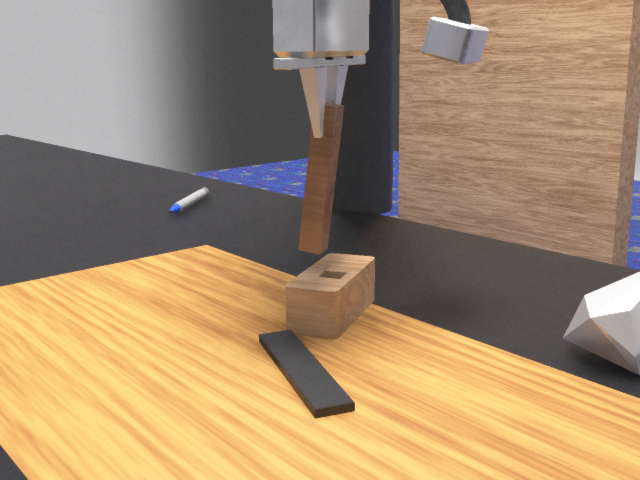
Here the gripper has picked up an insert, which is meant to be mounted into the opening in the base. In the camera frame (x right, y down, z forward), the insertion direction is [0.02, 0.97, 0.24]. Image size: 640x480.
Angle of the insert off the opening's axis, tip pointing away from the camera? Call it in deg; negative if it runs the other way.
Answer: 4

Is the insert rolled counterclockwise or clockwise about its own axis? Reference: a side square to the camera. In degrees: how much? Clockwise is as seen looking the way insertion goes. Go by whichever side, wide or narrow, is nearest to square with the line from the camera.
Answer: clockwise, 22°

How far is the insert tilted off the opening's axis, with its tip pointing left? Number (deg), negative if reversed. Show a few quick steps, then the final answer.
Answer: Tip at (313, 249)
50 mm back along its center line: (321, 175)
If it were straight, that would be at (311, 174)
The difference has a component of 9.8 px right
At about 1.56 px/mm, that's 9.8 / 1.56 = 6.3 mm
Its back end leans asin(6.3 / 50) = 7° that way, so its tip points left
So: 7

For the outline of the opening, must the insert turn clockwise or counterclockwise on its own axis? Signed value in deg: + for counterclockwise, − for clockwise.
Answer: 2
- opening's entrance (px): (332, 274)
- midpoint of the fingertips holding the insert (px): (324, 136)
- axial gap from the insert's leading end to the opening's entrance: 15.3 mm
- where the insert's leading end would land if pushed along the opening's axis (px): (313, 271)
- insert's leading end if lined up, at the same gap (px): (332, 251)
